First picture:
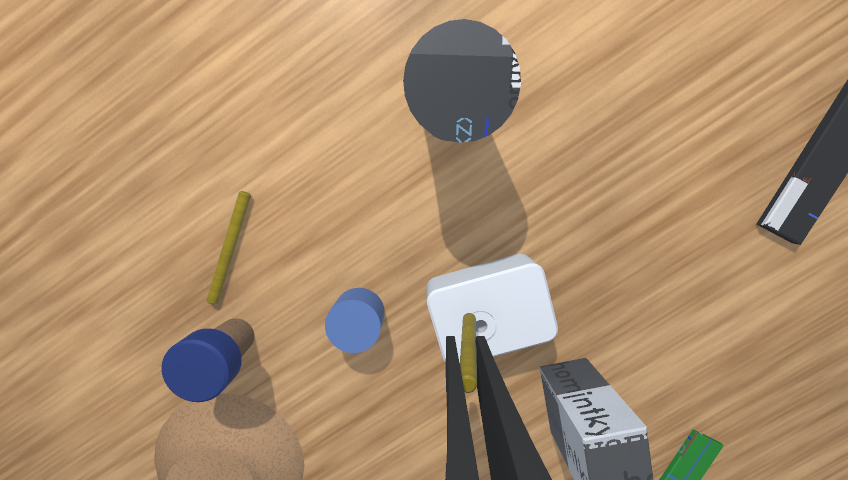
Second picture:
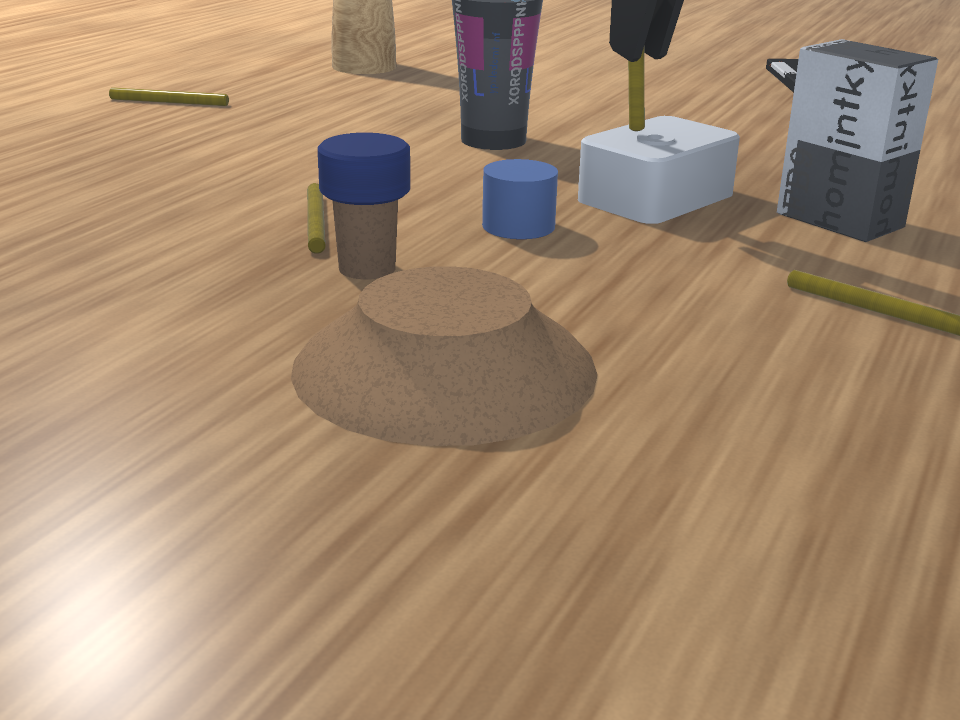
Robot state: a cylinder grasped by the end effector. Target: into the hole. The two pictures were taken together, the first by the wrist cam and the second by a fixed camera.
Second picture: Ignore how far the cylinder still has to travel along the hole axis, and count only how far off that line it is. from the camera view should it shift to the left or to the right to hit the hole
to the right
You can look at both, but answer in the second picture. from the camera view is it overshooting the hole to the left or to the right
to the left
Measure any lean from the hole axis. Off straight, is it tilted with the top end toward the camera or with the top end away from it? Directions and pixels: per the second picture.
Top toward
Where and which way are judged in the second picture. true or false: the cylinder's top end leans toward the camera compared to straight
true
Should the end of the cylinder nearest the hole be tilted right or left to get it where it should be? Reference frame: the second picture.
left
